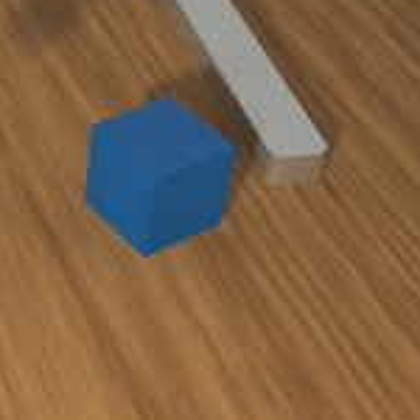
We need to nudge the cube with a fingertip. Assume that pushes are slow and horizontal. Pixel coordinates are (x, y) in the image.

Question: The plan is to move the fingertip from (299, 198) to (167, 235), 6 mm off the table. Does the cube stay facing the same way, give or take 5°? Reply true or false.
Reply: false
